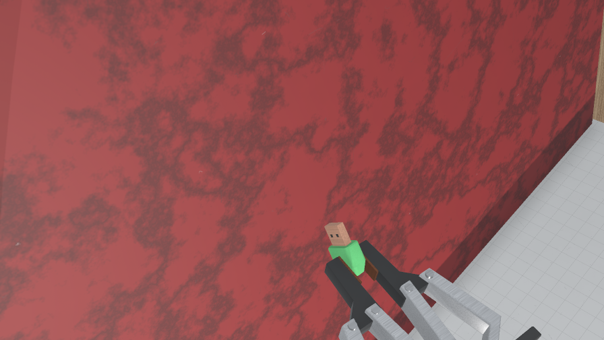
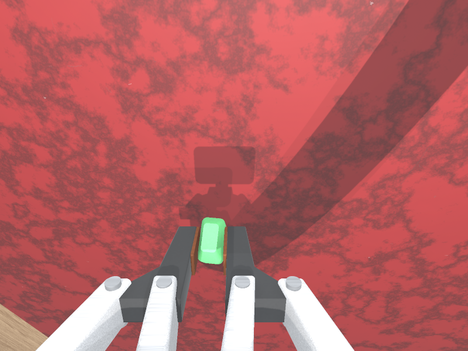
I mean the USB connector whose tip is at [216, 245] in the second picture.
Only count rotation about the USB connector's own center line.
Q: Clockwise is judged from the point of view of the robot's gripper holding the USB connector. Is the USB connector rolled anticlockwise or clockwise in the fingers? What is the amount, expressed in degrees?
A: 5° clockwise
